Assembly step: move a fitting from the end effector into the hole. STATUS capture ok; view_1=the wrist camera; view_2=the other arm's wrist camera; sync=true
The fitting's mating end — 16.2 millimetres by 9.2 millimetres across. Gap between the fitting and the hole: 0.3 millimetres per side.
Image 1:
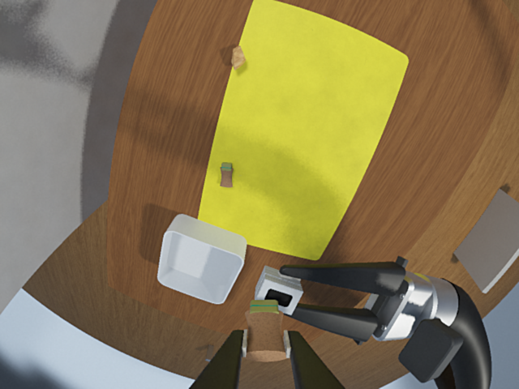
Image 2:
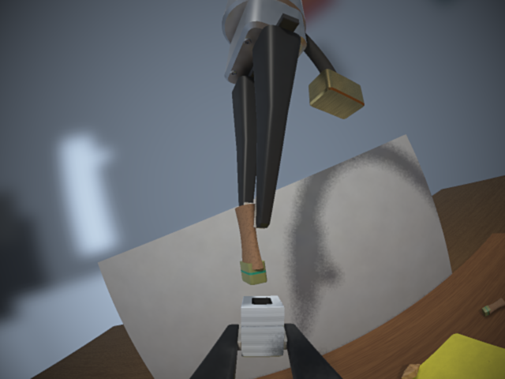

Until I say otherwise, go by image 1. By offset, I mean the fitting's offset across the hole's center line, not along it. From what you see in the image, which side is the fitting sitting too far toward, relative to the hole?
The left

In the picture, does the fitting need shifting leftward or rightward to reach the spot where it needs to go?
It needs shifting rightward.

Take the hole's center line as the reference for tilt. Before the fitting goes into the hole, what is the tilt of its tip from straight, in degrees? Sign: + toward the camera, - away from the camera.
+8.8°

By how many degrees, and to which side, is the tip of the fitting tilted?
1.5° to the left

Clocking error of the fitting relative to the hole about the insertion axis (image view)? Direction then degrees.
CCW 19.6 deg
